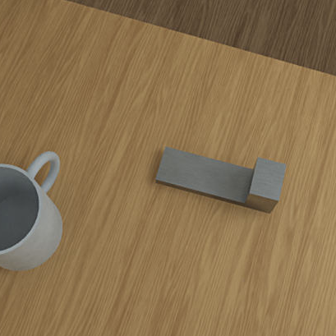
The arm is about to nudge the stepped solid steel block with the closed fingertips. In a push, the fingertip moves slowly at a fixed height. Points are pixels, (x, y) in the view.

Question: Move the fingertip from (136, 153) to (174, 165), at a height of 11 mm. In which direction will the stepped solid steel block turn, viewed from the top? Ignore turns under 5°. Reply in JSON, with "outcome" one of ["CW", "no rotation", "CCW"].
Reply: {"outcome": "no rotation"}
